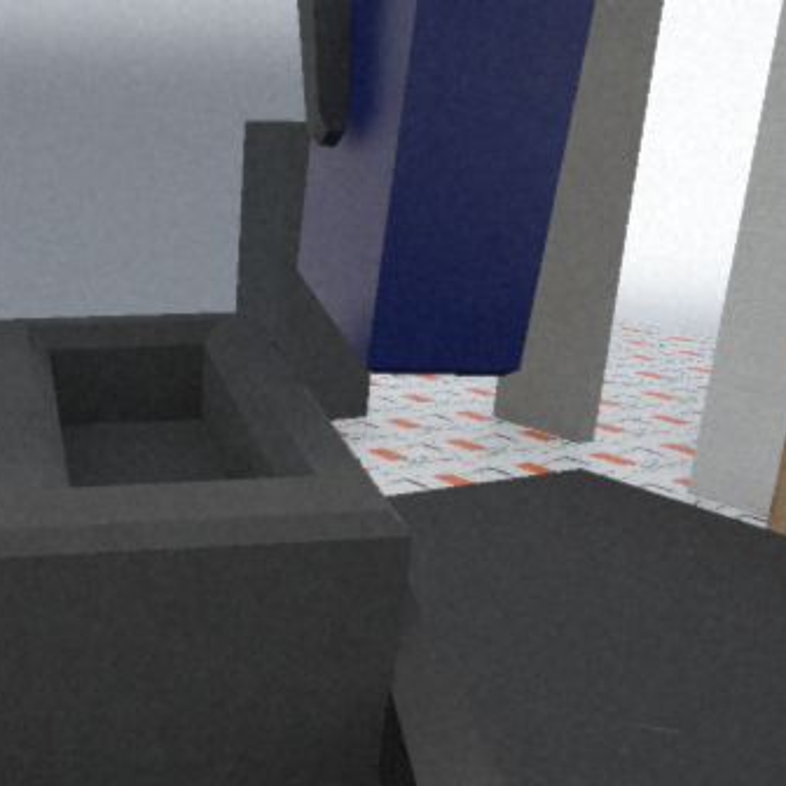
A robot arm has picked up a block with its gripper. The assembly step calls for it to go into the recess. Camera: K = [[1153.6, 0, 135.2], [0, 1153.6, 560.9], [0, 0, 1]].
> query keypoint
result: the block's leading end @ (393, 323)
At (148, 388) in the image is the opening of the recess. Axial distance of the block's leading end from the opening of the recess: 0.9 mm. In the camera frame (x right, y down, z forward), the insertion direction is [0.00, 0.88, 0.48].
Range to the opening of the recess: 10.4 cm
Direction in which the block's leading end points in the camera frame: [-0.04, 0.88, 0.47]
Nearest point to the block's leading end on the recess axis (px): (148, 379)
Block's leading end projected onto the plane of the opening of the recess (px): (392, 331)
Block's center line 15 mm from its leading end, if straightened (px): (410, 169)
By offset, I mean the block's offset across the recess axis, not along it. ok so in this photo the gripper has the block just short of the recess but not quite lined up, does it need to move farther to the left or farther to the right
farther to the left
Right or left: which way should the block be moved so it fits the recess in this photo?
left
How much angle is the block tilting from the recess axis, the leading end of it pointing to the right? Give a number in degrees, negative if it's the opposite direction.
-2
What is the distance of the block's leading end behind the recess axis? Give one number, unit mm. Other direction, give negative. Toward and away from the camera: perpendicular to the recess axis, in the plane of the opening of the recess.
20
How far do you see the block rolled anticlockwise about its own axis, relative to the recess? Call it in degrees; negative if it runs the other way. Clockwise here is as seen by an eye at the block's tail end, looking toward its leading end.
-3
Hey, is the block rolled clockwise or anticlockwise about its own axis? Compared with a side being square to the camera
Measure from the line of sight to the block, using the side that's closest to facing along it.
Anticlockwise
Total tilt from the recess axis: 2°
